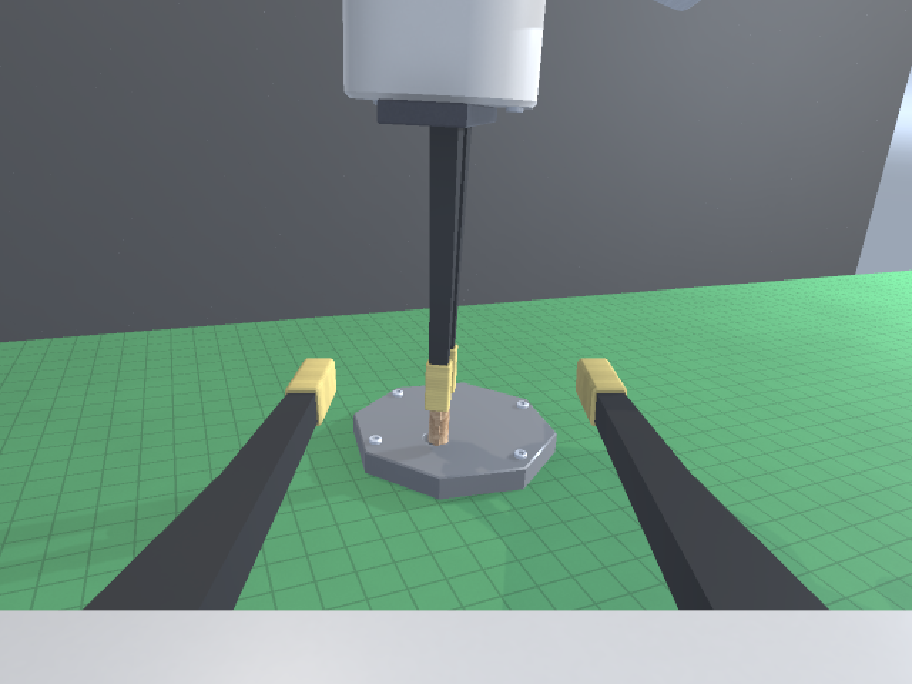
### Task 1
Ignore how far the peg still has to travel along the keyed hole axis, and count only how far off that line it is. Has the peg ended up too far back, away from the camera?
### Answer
No
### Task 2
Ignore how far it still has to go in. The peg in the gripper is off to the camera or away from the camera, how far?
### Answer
To the camera, 8.3 mm.
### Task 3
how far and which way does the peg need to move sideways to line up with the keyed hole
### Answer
2.2 mm left
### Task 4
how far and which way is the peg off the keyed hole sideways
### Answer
2.2 mm right
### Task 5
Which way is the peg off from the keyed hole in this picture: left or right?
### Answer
right
